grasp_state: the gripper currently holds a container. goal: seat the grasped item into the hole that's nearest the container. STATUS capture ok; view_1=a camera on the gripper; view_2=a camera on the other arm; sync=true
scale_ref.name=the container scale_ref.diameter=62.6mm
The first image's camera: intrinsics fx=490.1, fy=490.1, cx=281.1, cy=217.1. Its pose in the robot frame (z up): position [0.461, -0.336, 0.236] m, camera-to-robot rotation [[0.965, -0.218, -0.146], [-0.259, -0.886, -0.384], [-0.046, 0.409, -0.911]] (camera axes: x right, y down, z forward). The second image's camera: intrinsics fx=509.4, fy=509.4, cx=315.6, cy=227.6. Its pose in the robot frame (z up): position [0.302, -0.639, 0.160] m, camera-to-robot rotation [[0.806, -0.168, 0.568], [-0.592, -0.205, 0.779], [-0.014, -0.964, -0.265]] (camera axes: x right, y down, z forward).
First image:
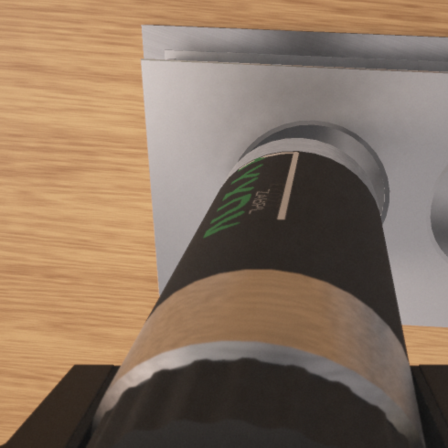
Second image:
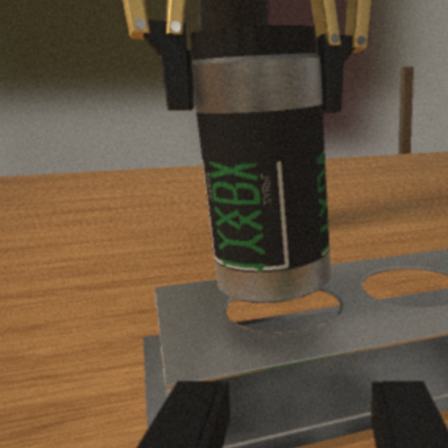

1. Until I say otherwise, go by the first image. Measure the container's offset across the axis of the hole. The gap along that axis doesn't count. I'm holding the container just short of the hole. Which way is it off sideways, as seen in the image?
Left.
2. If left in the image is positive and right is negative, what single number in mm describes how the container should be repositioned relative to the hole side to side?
-4 mm
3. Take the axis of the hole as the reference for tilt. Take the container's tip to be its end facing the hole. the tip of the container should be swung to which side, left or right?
left
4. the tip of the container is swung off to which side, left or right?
right
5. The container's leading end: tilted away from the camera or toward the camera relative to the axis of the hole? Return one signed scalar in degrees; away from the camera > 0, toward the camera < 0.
-1
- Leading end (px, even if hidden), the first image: (298, 213)
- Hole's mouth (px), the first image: (308, 199)
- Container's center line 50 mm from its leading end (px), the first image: (286, 282)
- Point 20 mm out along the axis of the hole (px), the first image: (309, 219)
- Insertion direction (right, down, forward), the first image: [0.05, -0.41, 0.91]
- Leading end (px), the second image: (274, 279)
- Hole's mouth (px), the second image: (283, 304)
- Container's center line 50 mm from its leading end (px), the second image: (267, 192)
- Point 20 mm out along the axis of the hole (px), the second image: (282, 271)
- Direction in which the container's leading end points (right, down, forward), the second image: [0.06, 0.95, 0.30]
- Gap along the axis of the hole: 16 mm
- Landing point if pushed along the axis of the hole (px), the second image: (275, 305)
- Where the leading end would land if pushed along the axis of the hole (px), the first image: (298, 198)
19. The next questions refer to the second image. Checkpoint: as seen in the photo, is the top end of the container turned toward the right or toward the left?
left
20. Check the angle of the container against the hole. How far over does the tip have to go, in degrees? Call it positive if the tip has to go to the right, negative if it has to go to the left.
-3°
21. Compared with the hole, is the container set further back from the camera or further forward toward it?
Further forward
